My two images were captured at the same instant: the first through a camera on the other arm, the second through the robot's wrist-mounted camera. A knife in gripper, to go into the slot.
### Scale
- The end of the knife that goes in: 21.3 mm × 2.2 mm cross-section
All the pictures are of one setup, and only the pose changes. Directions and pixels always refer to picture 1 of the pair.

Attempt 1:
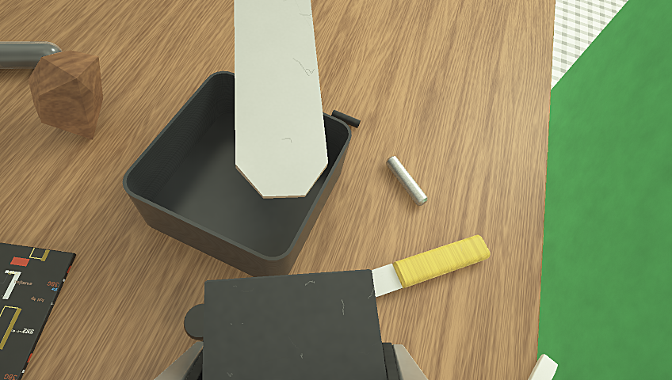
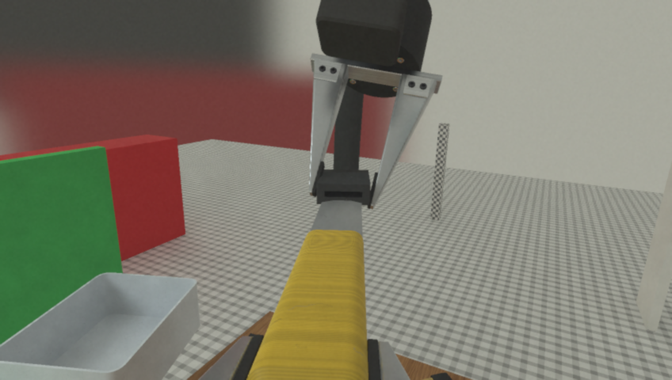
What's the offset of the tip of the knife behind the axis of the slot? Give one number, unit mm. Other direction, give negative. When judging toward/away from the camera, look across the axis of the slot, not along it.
0

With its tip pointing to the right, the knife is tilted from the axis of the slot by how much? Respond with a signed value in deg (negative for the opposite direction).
0
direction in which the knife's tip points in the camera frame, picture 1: [0.10, 0.91, -0.39]
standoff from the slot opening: 19 mm

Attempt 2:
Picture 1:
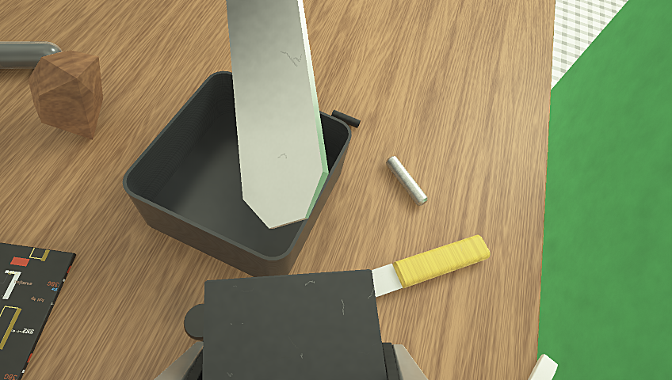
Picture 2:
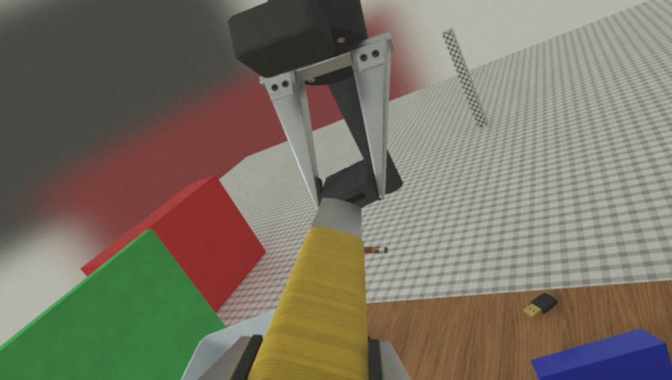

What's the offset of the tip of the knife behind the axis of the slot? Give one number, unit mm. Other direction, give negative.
-5

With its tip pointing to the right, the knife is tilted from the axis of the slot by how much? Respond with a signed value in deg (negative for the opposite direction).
3
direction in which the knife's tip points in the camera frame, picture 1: [0.15, 0.95, -0.28]
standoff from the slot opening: 11 mm

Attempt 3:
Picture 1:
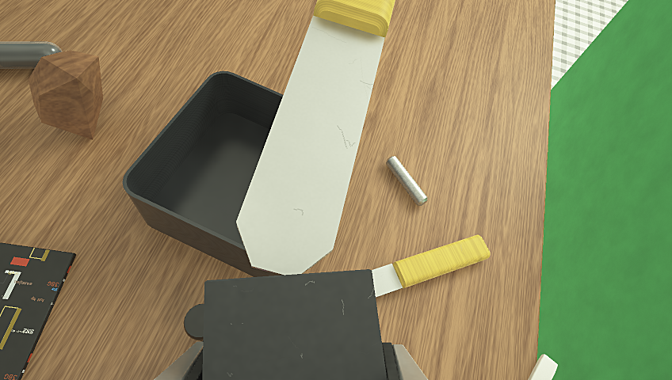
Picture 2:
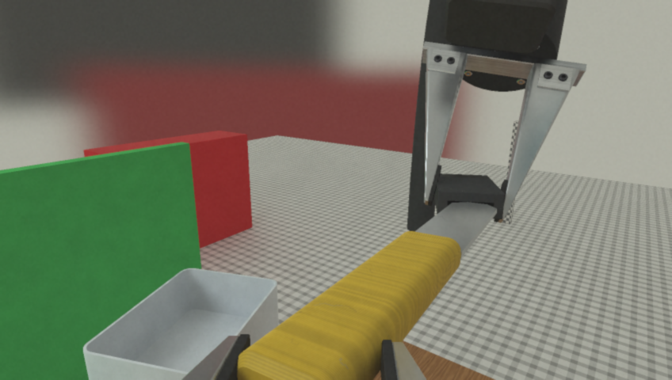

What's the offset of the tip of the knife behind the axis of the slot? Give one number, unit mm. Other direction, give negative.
-1

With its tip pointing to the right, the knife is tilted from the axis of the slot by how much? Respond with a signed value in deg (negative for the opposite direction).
-19
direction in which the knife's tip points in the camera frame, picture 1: [-0.22, 0.86, -0.45]
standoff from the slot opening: 2 mm

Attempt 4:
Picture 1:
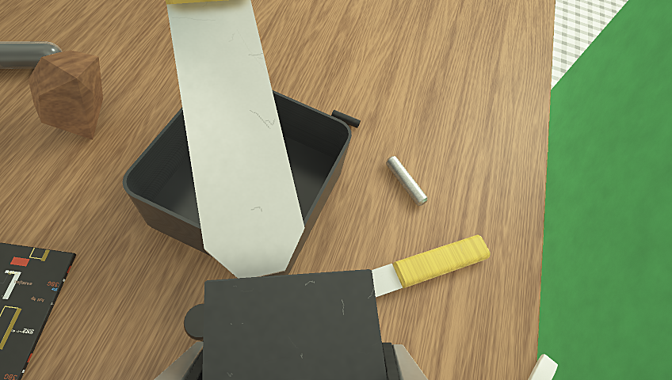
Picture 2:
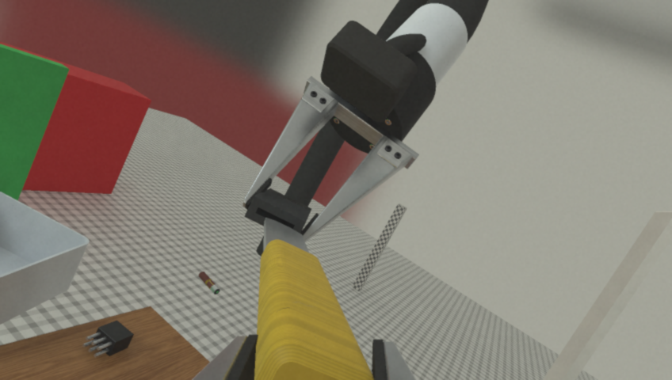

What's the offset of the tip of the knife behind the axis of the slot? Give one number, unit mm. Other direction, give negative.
1

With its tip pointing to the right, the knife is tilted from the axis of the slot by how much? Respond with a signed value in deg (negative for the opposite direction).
9
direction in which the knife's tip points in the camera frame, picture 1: [0.25, 0.92, -0.31]
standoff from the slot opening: 2 mm
